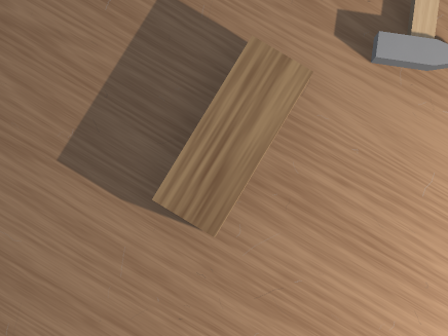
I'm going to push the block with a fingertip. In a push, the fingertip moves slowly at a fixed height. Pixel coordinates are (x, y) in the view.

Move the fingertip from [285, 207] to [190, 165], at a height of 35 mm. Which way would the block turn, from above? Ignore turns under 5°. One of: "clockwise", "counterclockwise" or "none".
clockwise
